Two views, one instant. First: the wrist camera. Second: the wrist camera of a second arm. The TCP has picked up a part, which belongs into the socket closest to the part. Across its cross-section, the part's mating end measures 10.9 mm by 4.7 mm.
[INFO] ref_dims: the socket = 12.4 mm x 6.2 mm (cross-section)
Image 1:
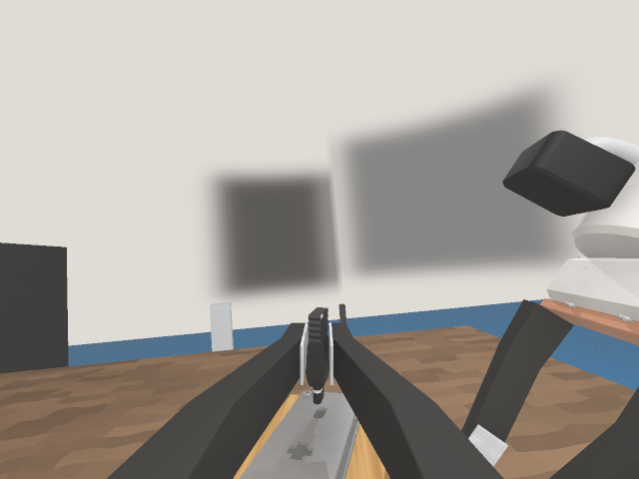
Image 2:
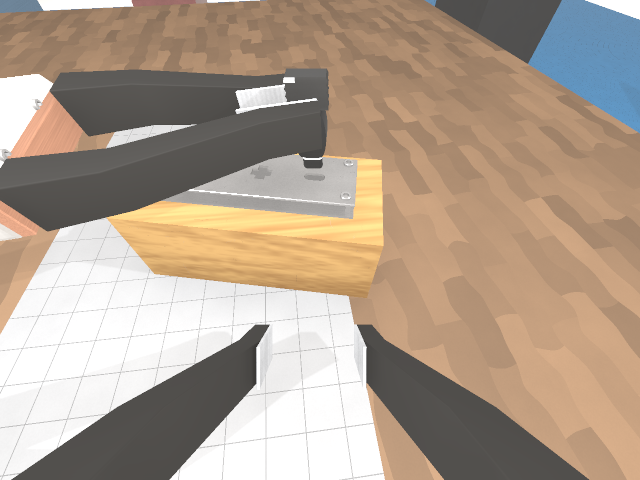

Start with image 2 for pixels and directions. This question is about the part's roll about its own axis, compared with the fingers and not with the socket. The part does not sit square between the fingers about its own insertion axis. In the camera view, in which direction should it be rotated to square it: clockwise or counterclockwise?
Counterclockwise

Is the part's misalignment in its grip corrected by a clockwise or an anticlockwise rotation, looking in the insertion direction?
Anticlockwise

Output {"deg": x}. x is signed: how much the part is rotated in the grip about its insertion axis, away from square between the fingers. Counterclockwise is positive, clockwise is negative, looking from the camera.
{"deg": -14}

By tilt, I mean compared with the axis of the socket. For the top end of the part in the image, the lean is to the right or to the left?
left

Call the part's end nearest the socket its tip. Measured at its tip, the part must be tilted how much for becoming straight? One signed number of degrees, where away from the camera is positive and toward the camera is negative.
-5°
